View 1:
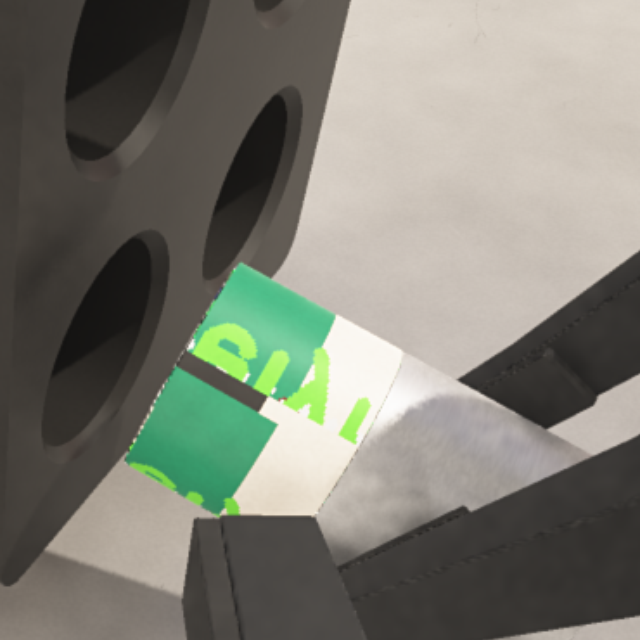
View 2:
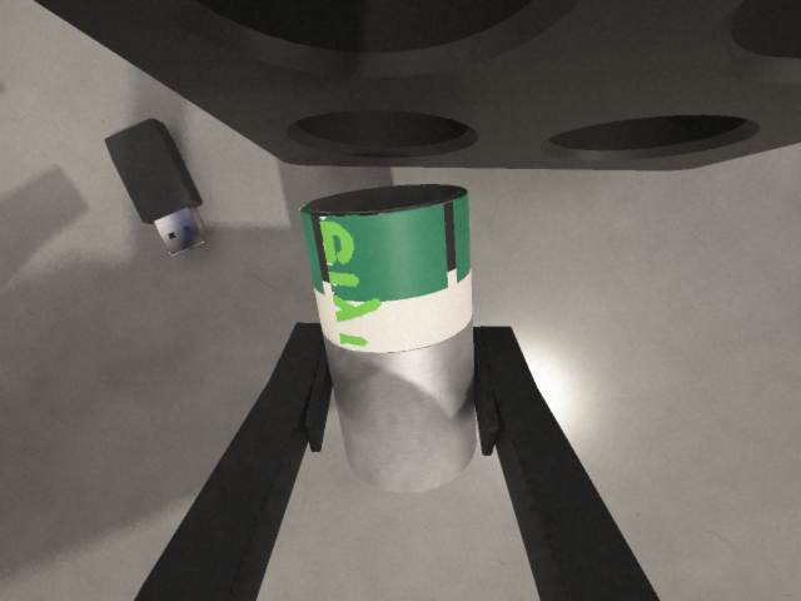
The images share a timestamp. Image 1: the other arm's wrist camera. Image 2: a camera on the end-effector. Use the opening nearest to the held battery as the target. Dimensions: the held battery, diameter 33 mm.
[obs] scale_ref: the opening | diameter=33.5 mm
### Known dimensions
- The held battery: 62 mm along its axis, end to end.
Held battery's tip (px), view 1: (179, 362)
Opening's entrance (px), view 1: (108, 349)
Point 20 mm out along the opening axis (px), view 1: (229, 402)
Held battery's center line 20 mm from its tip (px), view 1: (303, 432)
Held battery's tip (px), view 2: (383, 196)
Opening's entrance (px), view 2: (383, 139)
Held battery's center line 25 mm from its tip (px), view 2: (396, 311)
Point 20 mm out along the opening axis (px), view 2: (382, 240)
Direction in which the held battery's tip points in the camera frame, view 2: [-0.10, -0.92, -0.38]
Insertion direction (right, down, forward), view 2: [0.02, -0.99, -0.15]
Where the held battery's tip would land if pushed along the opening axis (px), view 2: (384, 135)
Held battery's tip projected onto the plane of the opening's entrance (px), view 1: (111, 333)
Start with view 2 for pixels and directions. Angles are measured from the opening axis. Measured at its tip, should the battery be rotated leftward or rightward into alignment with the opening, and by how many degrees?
Rightward, 7.0°
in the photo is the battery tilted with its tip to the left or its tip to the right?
left
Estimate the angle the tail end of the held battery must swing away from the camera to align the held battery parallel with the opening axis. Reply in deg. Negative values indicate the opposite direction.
-14.0
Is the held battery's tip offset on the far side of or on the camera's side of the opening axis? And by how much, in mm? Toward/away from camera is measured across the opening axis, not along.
3.0 mm to the camera's side
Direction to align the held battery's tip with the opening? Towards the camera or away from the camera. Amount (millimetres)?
3.0 mm away
